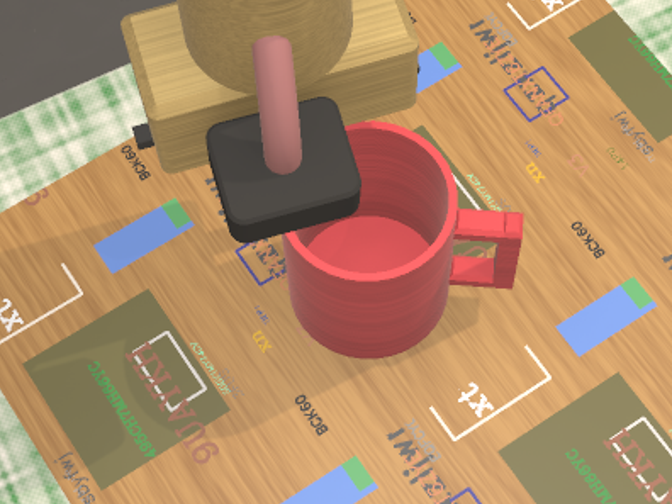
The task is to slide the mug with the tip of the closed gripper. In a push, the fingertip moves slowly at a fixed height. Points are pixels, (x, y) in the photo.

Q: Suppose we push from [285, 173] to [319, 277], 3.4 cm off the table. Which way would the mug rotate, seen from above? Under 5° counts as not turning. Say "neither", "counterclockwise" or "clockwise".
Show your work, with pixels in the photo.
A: In the photo, it goes mostly down.
The center of mass is at [382, 251].
The push's line passes left of the center of mass.
Pushing down, left of the center of mass, turns it counterclockwise.
Answer: counterclockwise
